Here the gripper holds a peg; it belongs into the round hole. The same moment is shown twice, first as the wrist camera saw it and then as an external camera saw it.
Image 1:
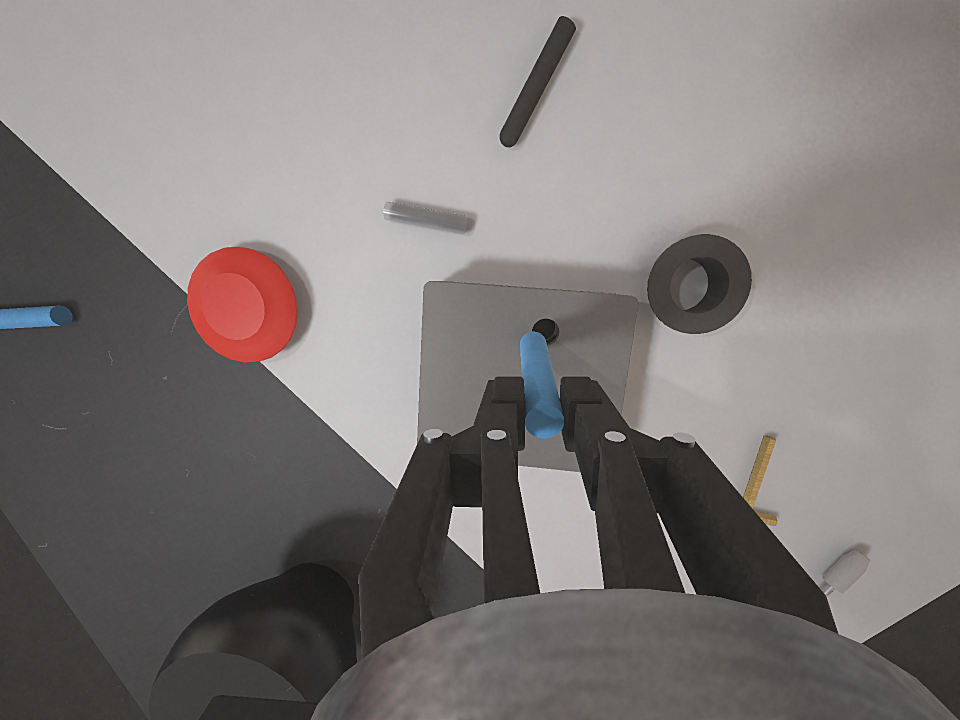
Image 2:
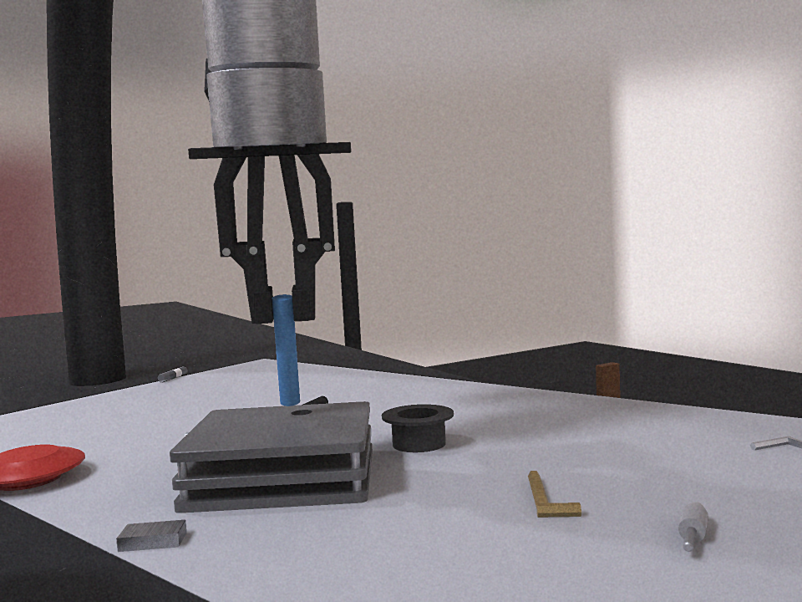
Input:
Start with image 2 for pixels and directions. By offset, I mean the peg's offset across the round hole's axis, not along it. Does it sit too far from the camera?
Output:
No.

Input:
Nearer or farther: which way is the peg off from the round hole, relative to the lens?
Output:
Nearer

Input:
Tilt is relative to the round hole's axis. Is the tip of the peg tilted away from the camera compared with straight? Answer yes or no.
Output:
yes

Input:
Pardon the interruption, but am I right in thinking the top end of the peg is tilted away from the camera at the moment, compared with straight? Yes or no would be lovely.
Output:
No

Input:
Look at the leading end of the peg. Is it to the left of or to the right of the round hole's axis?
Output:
left
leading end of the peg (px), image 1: [533, 343]
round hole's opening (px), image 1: [545, 332]
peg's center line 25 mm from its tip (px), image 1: [536, 365]
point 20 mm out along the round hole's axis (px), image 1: [548, 337]
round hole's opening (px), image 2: [301, 412]
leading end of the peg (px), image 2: [290, 401]
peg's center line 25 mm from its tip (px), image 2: [287, 364]
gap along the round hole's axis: 8 mm
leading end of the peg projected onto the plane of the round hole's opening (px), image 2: [291, 415]
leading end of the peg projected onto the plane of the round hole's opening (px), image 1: [532, 341]

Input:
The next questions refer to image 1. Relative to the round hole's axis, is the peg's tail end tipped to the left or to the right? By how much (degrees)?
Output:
1° right
